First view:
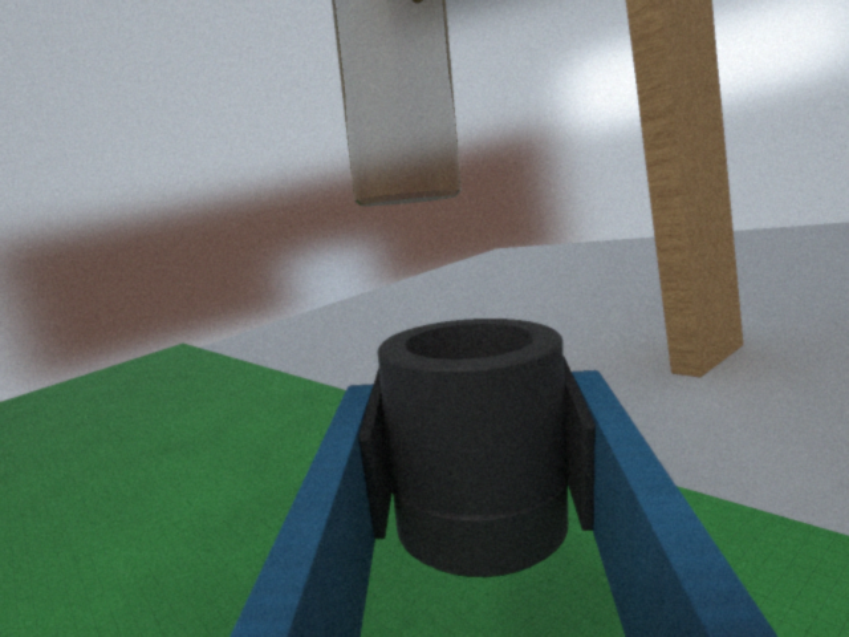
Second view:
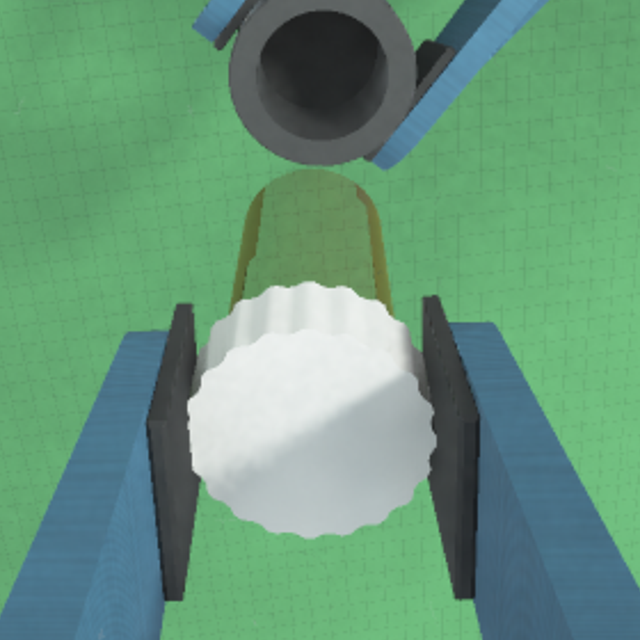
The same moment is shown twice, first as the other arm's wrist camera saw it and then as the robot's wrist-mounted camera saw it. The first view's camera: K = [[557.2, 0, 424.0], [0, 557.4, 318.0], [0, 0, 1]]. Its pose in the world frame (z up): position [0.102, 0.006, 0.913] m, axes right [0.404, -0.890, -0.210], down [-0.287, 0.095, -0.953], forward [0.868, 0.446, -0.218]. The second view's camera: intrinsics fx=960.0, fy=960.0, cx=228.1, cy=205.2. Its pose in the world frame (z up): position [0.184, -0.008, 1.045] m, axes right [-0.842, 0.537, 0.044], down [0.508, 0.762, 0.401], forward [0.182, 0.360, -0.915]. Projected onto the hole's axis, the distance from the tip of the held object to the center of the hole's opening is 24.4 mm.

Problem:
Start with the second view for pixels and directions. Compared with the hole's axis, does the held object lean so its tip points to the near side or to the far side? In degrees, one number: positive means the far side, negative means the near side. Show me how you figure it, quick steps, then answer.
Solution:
Tip at x=312, y=230
50 mm back along its center line: x=309, y=423
If it were straight, that would be at x=322, y=401
The difference has a component of 22.0 px to the far side
At about 8.23 px/mm, that's 22.0 / 8.23 = 2.7 mm
Its tail end leans asin(2.7 / 50) = 3° that way, so its tip points to the near side
So: -3

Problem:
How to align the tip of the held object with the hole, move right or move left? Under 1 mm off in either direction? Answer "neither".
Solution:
right

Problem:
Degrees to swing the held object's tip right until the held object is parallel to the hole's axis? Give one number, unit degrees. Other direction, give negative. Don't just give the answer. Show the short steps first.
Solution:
Tip at x=312, y=230
50 mm back along its center line: x=309, y=423
If it were straight, that would be at x=322, y=401
The difference has a component of 15.6 px left
At about 9.46 px/mm, that's 15.6 / 9.46 = 1.6 mm
Its tail end leans asin(1.6 / 50) = 2° that way, so its tip points right
So: -2

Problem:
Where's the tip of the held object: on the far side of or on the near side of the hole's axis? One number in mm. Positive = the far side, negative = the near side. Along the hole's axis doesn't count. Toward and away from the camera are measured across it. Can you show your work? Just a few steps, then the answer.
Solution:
The second view: tip at x=312, y=230, hole at x=322, y=77
The first view: tip at x=408, y=201, hole at x=468, y=339
Let g be the gap along the axis, d the offset away from the second view's camera, and s the offset to the right in the second view
s ≈ -3.9 mm
In the second view it looks 22.9 mm out along the axis: 0.21 g + 0.98 d + 0.05 s = 22.9
In the first view it looks 27.8 mm out along the axis: 0.96 g + 0.19 d - 0.18 s = 27.8
Solving: g = 24.6 mm, d = 18.3 mm
So: 18.3
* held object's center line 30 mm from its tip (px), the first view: x=392, y=38
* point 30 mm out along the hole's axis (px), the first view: x=456, y=163
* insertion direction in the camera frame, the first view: [0.09, 0.97, 0.22]
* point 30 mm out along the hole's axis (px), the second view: x=328, y=121
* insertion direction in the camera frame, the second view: [0.06, -0.34, 0.94]
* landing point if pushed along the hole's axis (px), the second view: x=309, y=180
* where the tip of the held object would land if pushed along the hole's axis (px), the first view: x=419, y=322

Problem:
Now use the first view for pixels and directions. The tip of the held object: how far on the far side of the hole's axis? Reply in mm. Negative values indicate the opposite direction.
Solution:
16.5

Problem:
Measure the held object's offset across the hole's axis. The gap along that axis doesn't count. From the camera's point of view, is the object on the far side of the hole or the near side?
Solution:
The far side
